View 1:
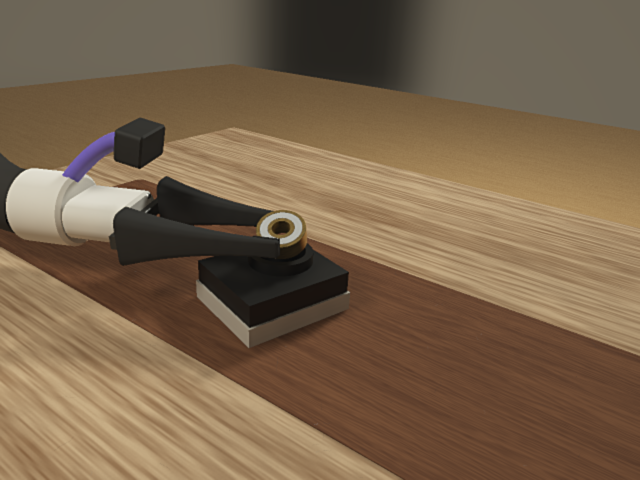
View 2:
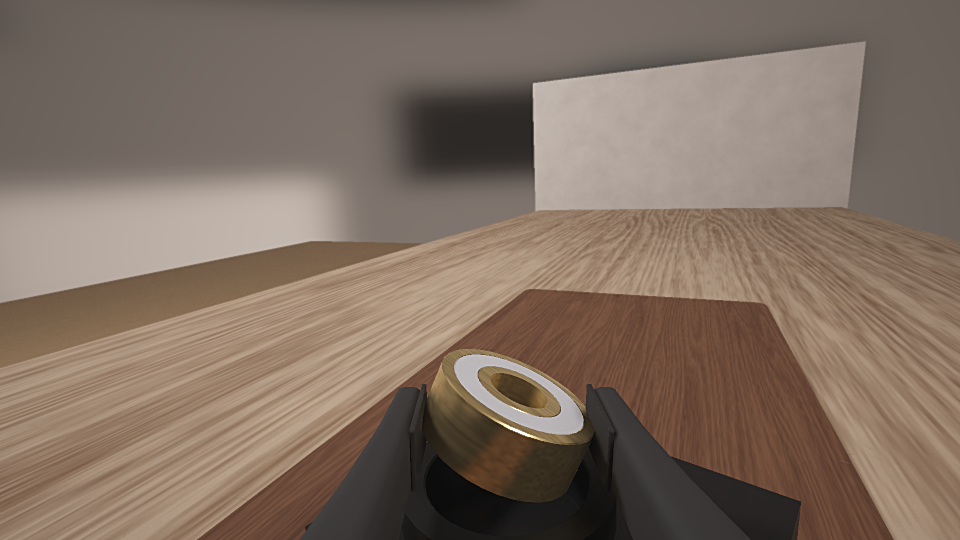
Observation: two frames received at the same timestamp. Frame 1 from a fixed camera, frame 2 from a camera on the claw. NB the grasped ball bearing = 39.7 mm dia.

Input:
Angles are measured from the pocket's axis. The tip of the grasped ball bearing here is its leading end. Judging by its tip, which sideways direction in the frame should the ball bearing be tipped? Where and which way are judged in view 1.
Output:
Left

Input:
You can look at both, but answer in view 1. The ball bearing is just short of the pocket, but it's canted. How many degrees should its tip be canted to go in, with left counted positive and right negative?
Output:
+6°

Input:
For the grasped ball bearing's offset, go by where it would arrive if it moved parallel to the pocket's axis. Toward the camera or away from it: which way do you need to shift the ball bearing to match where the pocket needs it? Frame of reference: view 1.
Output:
Toward

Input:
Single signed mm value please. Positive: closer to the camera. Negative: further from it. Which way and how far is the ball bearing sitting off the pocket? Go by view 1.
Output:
-1.9

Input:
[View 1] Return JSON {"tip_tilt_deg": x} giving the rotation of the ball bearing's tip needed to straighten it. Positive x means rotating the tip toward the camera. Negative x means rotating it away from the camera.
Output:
{"tip_tilt_deg": 24}

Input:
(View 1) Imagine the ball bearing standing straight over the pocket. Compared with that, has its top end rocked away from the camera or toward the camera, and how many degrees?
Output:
Toward the camera, 24 degrees.

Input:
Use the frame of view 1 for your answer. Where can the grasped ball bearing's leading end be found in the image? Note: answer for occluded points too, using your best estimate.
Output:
(282, 240)

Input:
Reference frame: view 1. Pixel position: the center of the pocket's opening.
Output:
(280, 250)

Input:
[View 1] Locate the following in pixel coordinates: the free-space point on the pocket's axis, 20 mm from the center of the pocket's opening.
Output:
(281, 227)

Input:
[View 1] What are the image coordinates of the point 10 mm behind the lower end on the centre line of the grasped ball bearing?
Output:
(281, 231)

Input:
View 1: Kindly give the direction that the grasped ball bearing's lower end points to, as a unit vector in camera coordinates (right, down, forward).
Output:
[0.04, 0.65, 0.76]

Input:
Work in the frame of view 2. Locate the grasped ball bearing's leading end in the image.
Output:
(496, 441)

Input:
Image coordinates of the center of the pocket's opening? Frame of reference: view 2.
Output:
(506, 473)

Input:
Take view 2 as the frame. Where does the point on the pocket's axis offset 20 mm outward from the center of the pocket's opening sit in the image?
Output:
(503, 398)

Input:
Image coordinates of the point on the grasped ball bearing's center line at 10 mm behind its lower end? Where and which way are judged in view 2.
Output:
(511, 406)

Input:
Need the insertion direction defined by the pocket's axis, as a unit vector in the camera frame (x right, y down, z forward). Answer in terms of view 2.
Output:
[0.04, 0.98, 0.20]

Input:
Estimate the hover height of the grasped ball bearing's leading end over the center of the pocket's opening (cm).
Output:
0.84 cm

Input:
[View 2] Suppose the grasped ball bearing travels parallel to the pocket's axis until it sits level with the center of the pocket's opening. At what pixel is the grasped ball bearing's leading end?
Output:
(497, 471)

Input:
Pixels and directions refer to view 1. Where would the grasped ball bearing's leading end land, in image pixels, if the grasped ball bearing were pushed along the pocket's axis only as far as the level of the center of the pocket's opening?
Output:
(282, 249)

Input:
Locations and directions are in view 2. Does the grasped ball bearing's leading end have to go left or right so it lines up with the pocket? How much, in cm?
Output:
Right, 0.22 cm
